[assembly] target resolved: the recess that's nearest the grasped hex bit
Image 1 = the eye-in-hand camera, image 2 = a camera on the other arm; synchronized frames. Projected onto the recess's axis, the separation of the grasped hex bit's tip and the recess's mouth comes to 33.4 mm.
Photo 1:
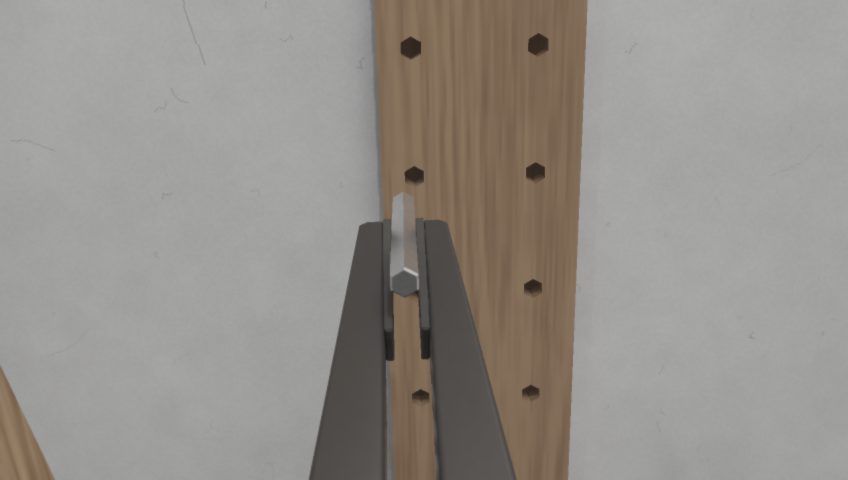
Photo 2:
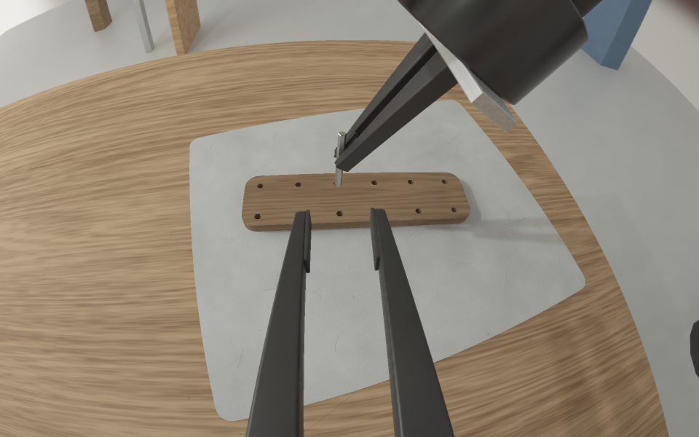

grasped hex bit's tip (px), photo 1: [403, 202]
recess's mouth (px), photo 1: [414, 176]
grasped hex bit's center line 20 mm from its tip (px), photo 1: [403, 236]
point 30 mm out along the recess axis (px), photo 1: [418, 212]
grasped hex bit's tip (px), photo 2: [338, 184]
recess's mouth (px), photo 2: [339, 213]
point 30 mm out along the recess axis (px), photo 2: [342, 184]
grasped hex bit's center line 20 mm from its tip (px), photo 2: [340, 161]
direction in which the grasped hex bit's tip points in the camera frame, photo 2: [-0.08, 0.57, 0.82]
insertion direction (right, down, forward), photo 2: [-0.07, 0.58, 0.81]
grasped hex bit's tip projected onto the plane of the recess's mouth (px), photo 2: [335, 217]
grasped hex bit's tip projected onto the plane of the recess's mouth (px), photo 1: [402, 164]
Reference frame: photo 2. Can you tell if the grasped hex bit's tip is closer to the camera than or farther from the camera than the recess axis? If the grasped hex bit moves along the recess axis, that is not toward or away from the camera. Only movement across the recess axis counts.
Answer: closer
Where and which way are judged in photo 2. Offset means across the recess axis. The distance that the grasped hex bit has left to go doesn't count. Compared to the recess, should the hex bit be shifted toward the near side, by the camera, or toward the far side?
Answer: Toward the far side, 3.1 mm.
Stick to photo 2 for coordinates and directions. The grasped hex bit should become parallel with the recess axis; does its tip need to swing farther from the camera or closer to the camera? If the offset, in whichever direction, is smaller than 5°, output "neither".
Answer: neither
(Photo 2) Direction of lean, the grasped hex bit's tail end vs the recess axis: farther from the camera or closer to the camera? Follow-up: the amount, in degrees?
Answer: 0°
